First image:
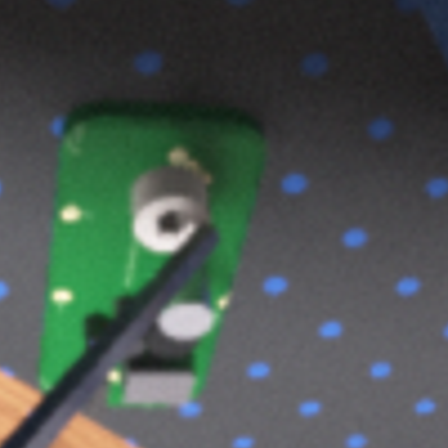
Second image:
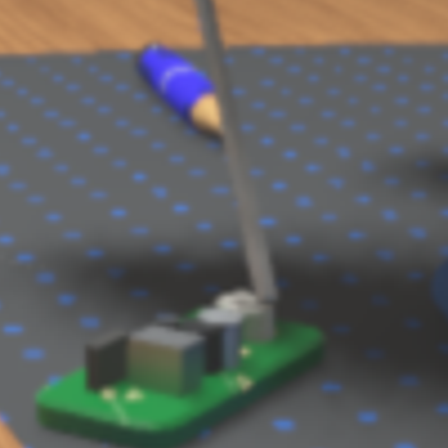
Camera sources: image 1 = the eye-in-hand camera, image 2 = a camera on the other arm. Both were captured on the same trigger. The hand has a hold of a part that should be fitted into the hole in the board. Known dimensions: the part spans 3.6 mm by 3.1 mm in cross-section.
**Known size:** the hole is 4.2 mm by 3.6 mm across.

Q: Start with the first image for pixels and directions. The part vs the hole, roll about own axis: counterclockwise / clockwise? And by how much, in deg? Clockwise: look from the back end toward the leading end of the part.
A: Unclear from this view: probably between 11° clockwise and 37° counterclockwise. I'd look again from closer, or from another side.

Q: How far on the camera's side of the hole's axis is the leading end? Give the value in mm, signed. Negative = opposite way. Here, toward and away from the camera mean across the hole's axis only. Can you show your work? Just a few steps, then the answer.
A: The first image: leading end at (207, 235), hole at (173, 225)
The second image: leading end at (267, 302), hole at (246, 302)
Let g be the gap along the axis, d the offset away from the first image's camera, and s the offset to the right in the first image
s ≈ 3.7 mm
In the first image it looks 1.6 mm out along the axis: 0.71 g + 0.7 d - 0.01 s = 1.6
In the second image it looks 0.2 mm out along the axis: 0.95 g - 0.29 d - 0.07 s = 0.2
Solving: g = 0.9 mm, d = 1.4 mm
=> -1.4

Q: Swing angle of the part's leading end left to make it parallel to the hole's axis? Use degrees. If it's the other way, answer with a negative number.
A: 20

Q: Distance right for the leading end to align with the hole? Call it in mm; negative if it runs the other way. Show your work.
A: Leading end at (207, 235), hole at (173, 225)
Gap along the axis ≈ 0.9 mm
Pushed straight in, it lands at (206, 229)
Its miss has a component of 32.0 px right
Scale that way ≈ 8.73 px/mm
Offset = 32.0 / 8.73 = 3.7 mm
=> -3.7

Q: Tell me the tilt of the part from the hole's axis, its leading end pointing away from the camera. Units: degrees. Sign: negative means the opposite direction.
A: 28
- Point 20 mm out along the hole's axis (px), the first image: (190, 362)
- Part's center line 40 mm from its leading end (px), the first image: (72, 390)
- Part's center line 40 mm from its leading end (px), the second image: (217, 64)
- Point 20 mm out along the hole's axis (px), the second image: (251, 178)
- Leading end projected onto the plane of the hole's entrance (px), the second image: (266, 307)
